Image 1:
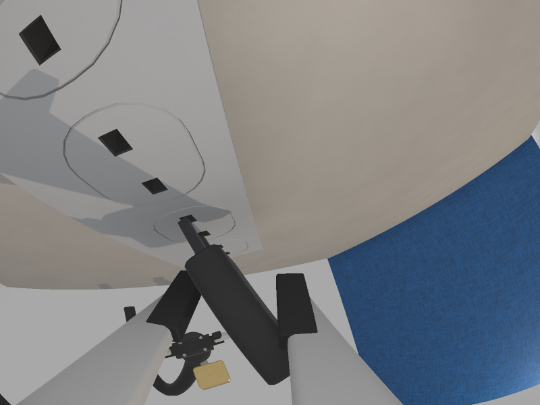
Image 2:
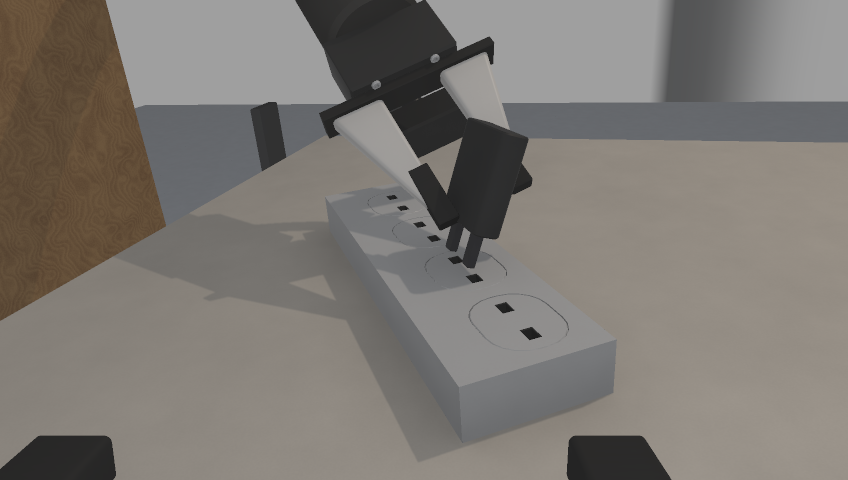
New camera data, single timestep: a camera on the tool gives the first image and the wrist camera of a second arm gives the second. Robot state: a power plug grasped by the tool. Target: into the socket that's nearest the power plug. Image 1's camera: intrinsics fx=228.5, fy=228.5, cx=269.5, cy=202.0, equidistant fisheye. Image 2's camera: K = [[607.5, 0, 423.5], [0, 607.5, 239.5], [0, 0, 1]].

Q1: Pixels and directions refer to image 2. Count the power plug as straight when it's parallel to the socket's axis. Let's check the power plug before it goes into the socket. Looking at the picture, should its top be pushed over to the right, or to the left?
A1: Left
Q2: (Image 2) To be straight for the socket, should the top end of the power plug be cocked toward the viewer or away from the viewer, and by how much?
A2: Toward the viewer, 9°
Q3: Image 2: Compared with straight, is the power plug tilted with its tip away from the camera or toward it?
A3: It's tilted with its tip toward the camera.
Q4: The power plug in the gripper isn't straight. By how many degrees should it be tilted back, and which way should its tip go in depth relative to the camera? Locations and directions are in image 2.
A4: 9°, tip away from the camera
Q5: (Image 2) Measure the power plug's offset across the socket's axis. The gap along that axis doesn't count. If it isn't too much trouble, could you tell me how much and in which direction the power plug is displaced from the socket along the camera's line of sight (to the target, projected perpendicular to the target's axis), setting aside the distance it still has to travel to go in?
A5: 5.4 mm away from the camera
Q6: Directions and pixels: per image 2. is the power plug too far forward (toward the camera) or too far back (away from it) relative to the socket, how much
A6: too far back, 5.4 mm
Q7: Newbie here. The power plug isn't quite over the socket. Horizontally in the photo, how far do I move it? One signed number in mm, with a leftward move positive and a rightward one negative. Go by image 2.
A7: -2.5 mm
